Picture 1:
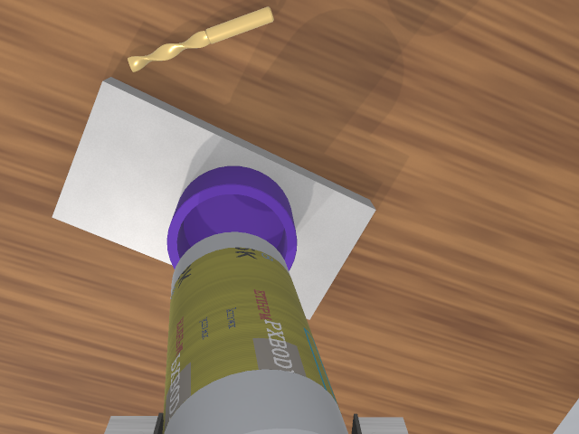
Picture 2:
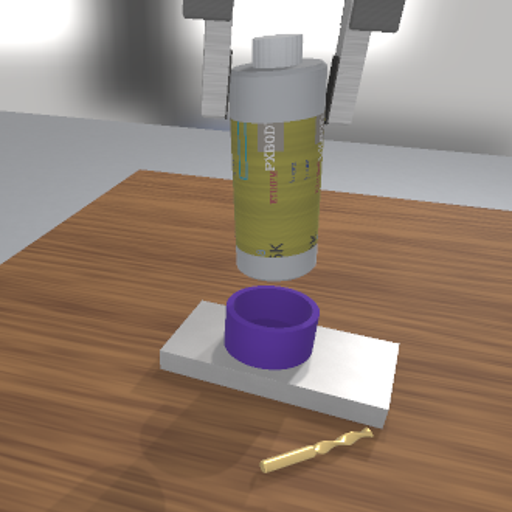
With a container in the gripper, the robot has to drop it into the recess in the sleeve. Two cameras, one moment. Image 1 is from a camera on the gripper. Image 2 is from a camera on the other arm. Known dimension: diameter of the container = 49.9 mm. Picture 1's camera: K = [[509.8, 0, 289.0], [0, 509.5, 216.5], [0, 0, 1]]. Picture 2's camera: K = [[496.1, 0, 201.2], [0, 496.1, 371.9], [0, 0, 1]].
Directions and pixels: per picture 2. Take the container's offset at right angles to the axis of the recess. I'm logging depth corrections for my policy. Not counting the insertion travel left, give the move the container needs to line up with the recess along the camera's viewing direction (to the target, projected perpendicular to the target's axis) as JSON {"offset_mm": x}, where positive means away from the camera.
{"offset_mm": -4.0}
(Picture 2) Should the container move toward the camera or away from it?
toward
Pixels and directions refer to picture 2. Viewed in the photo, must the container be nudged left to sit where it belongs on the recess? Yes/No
No
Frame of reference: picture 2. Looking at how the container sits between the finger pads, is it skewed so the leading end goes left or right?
Right
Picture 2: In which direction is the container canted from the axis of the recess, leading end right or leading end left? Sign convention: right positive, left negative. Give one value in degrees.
6.2
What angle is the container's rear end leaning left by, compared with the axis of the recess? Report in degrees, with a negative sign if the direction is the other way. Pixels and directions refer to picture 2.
6.2
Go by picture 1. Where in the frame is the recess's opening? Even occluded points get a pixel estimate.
[232, 245]
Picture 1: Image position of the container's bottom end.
[231, 282]
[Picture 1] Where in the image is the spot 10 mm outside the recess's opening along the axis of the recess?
[232, 255]
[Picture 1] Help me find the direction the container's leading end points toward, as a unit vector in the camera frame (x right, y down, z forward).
[-0.18, -0.39, 0.91]
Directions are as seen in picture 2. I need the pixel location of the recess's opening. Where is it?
[272, 306]
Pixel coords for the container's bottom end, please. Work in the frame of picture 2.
[276, 264]
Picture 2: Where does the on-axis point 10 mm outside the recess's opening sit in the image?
[274, 293]
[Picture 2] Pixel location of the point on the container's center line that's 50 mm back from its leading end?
[276, 184]
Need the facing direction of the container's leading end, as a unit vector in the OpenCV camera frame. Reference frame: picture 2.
[0.09, 0.79, 0.60]
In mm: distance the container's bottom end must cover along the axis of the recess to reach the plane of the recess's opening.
28.2 mm
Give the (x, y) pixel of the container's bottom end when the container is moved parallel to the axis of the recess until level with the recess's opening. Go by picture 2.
[271, 303]
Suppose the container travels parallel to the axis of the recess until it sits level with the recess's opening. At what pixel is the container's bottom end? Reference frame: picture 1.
[233, 253]
